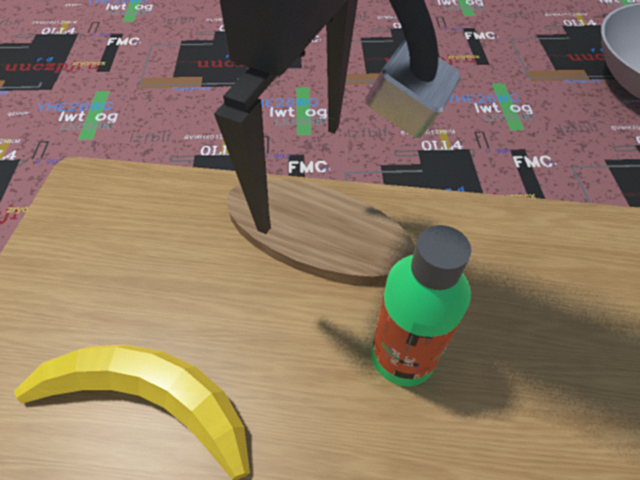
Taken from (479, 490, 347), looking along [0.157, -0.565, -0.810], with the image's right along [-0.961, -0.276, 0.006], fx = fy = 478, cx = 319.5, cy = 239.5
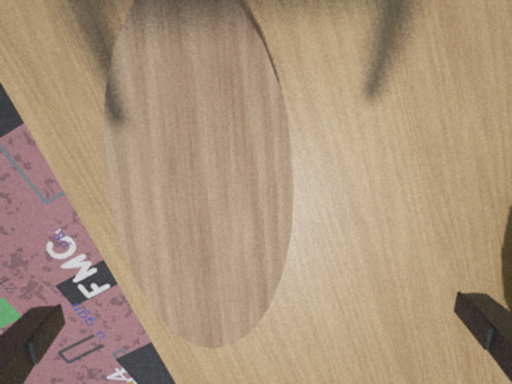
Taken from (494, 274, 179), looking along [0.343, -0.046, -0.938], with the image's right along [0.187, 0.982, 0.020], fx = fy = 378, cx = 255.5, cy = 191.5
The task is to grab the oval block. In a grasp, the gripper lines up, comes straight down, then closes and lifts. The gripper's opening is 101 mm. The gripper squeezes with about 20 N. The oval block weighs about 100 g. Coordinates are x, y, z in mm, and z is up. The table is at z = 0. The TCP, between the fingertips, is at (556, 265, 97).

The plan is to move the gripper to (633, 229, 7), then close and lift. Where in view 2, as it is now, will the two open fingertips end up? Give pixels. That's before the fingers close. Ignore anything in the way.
(126, 332) and (308, 326)

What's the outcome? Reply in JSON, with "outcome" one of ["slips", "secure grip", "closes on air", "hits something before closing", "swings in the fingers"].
{"outcome": "slips"}

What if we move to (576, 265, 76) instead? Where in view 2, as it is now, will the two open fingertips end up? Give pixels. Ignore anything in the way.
(115, 321) and (422, 312)

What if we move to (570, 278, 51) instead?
(164, 260) and (426, 252)
